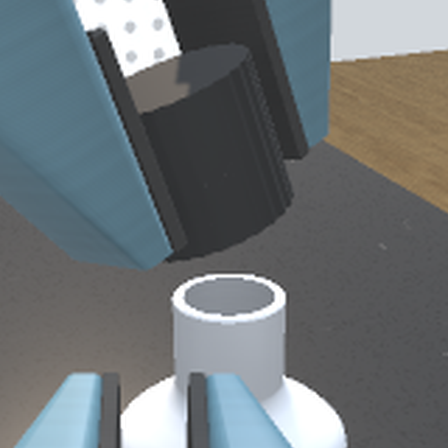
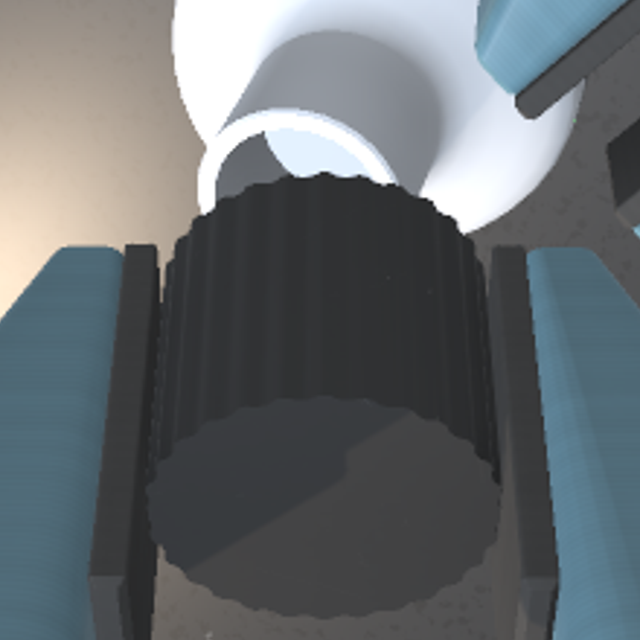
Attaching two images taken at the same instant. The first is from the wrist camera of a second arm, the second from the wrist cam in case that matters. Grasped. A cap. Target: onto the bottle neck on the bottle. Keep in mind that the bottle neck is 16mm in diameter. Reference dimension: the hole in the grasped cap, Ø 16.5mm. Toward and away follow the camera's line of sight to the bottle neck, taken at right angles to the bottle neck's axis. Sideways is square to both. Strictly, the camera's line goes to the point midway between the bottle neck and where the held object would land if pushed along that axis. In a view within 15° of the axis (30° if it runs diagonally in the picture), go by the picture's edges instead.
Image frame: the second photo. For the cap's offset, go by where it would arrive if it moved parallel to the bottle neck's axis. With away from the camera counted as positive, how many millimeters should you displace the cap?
4.0 mm
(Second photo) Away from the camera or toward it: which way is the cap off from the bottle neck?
toward
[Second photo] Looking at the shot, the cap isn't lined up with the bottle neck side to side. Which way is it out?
Right
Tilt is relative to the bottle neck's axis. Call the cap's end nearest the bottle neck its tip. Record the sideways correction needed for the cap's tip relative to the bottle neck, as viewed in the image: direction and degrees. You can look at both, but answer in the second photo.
Right, 17°
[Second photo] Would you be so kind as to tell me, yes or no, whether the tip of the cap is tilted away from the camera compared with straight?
No
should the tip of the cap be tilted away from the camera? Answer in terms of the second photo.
yes
